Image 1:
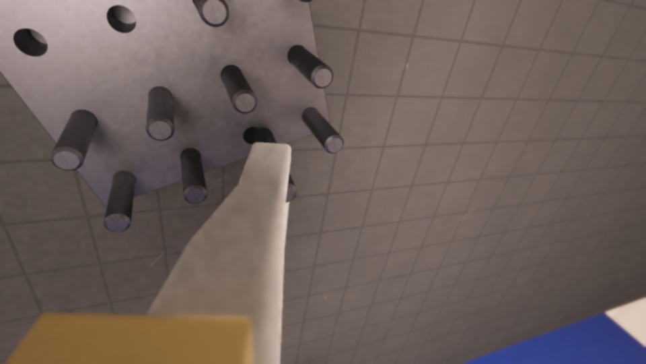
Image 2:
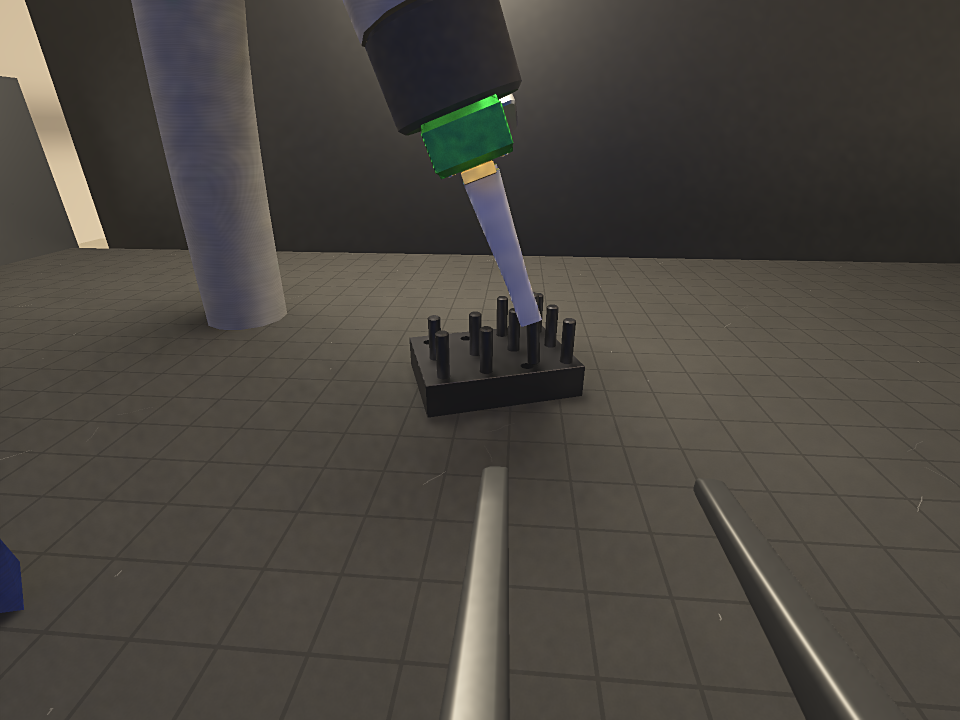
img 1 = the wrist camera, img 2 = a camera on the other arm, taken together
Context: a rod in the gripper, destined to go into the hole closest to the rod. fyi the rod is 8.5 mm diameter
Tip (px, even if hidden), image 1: (263, 135)
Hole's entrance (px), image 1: (252, 135)
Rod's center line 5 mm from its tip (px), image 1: (265, 140)
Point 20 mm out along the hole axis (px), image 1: (262, 156)
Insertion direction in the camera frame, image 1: [-0.36, -0.54, 0.76]
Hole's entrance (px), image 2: (526, 366)
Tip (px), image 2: (533, 362)
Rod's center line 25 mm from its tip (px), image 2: (532, 328)
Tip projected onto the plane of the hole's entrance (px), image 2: (533, 365)
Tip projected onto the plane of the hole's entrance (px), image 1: (262, 133)

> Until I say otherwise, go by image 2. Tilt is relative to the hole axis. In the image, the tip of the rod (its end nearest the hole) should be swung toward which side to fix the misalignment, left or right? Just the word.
left

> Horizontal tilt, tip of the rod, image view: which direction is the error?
Right
